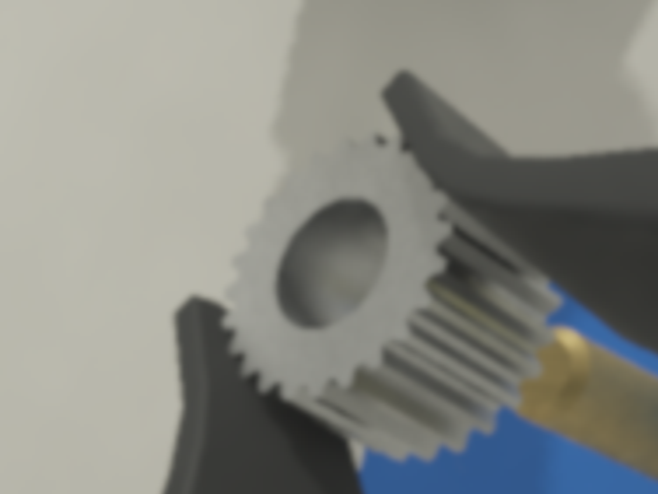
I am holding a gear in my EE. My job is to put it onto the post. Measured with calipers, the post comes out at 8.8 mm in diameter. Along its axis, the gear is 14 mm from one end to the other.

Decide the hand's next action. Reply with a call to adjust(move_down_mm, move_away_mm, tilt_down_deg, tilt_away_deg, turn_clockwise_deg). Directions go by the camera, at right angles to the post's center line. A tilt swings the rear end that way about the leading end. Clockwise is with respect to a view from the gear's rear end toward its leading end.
adjust(-0.8, -0.4, 4, 1, 0)
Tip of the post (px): (538,370)
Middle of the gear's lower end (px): (438,329)
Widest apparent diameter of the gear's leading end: 247 px
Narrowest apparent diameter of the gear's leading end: 182 px
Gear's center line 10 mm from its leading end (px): (363,283)
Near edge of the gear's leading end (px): (526,374)
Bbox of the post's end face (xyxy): [508, 335, 570, 405]
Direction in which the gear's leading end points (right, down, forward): [0.75, 0.41, 0.52]
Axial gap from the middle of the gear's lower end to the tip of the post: 12.6 mm
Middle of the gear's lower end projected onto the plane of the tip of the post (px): (531,376)
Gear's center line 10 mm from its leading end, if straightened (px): (358,289)
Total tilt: 4°
